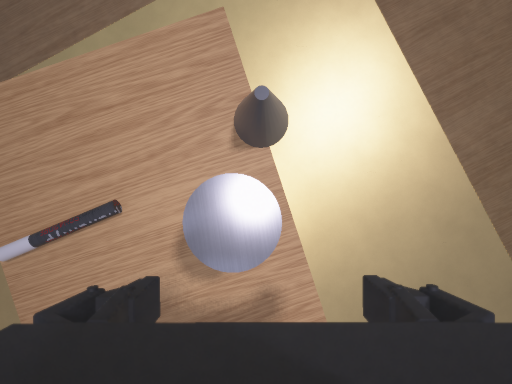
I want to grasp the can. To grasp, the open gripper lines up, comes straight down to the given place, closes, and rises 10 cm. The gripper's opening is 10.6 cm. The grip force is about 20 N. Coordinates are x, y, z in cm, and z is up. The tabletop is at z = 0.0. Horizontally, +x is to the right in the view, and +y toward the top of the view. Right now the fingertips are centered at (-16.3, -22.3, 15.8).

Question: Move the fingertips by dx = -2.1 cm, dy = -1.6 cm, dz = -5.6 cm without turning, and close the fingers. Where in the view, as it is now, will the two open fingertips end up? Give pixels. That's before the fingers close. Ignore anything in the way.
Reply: (161, 286) and (303, 286)

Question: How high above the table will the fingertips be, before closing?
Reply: 10.2 cm

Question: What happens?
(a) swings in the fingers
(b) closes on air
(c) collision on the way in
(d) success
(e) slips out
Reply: b

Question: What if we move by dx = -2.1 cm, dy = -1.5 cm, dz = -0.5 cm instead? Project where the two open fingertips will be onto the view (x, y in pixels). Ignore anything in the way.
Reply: (126, 320) and (320, 319)

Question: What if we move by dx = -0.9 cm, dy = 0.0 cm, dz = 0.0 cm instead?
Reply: (144, 296) and (345, 295)

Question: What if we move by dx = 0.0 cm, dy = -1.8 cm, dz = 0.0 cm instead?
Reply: (160, 330) and (362, 330)

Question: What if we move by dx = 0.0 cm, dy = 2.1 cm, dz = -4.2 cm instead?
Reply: (183, 241) and (338, 240)

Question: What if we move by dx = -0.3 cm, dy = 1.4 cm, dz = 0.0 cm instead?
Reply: (155, 270) and (357, 269)

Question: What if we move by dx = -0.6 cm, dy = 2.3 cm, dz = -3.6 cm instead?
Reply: (172, 239) and (332, 238)

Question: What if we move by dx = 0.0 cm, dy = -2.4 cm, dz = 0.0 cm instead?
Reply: (160, 342) and (362, 341)

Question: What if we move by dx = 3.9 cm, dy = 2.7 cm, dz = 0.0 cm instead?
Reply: (234, 245) and (438, 244)
